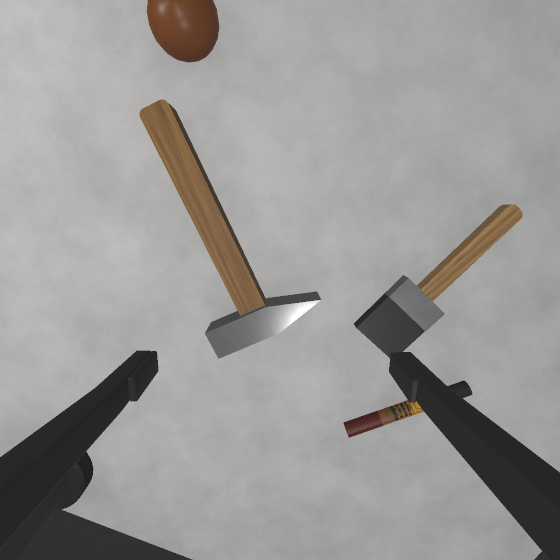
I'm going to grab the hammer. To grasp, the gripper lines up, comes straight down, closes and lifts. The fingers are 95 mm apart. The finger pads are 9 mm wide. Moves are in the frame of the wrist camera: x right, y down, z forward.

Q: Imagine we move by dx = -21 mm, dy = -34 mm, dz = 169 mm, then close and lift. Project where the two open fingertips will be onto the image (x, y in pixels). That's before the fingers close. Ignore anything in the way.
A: (205, 278) and (305, 279)

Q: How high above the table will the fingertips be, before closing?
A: 16 mm

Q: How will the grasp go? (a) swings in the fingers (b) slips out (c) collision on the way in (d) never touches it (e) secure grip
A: a
